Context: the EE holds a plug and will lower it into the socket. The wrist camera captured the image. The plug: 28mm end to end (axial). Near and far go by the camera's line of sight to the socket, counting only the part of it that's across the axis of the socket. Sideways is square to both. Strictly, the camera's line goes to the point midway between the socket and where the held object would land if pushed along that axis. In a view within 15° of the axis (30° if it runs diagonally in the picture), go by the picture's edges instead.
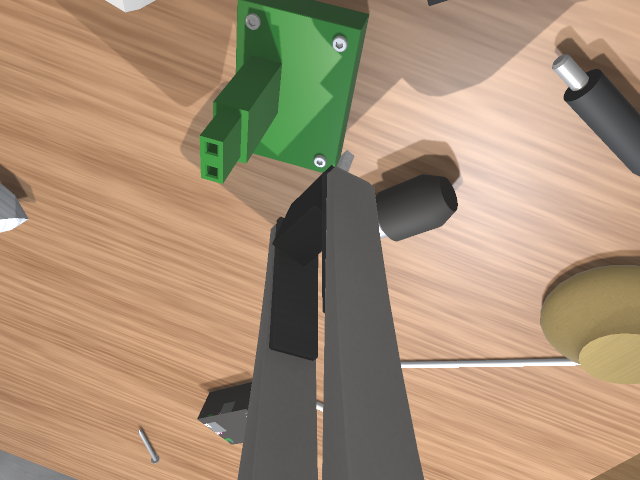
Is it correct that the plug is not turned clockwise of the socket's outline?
No
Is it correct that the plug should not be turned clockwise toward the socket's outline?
Yes
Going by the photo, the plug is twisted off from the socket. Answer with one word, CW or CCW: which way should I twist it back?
CCW
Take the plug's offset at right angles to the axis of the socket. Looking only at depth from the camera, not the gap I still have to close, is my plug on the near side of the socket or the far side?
It's on the near side.
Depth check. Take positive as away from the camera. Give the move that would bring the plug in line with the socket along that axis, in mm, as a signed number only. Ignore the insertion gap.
+23
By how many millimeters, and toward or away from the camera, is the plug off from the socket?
23 mm toward the camera.
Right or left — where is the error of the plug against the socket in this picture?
Right
